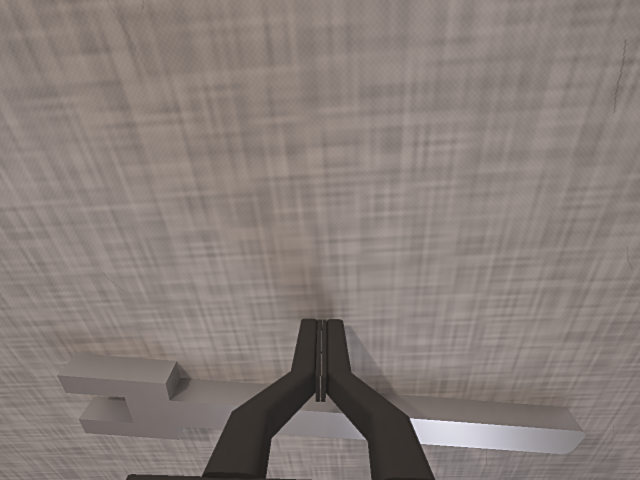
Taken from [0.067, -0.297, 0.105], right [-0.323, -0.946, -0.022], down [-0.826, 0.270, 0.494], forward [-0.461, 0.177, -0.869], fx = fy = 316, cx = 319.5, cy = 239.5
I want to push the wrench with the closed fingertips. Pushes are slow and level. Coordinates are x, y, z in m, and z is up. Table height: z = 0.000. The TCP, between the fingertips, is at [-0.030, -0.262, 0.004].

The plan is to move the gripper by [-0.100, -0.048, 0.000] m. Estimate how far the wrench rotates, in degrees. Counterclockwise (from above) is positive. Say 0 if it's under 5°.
-13
